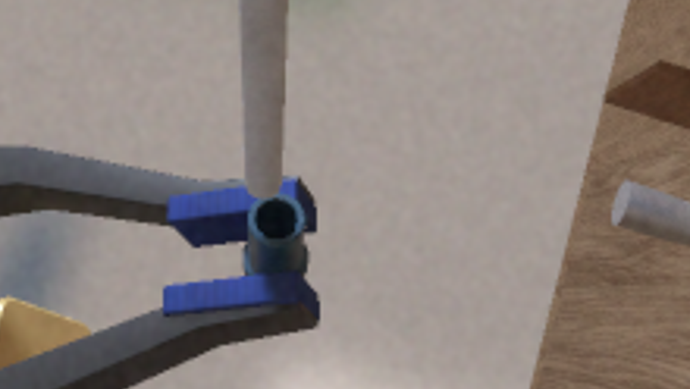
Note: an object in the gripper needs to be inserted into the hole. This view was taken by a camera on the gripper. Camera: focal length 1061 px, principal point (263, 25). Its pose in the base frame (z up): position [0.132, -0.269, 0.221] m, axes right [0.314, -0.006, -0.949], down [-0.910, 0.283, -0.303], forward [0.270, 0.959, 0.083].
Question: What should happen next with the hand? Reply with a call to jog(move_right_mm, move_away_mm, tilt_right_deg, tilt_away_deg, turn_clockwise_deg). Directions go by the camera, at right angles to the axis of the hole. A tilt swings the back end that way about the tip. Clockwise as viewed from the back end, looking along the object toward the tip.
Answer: jog(2.9, -4.9, 0, 0, 0)

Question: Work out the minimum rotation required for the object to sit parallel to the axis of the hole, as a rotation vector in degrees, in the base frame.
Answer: [0, 0, 0]

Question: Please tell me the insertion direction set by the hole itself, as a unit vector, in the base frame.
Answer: [-0.27, 0.96, -0.10]

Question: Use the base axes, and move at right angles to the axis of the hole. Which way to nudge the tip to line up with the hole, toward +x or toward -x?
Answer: -x

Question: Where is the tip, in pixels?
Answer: (263, 182)

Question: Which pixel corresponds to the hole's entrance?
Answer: (276, 218)

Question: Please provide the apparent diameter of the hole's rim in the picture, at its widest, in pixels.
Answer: 42 px

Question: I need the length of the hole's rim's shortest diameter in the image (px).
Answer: 39 px

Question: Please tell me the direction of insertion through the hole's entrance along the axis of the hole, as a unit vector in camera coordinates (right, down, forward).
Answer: [0.00, 0.55, 0.84]

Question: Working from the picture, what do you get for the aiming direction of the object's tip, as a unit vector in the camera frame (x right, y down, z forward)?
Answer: [0.00, 0.55, 0.84]

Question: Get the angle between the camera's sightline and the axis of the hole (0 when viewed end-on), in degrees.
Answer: 23°

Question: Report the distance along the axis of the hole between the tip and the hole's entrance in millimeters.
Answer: 8.2 mm

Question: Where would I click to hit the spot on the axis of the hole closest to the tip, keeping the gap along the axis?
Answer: (276, 203)

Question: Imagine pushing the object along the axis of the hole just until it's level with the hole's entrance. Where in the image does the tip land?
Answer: (263, 197)

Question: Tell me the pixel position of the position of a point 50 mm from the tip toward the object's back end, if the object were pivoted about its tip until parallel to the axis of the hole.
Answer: (263, 60)

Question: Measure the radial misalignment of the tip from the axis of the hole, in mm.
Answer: 5.7 mm
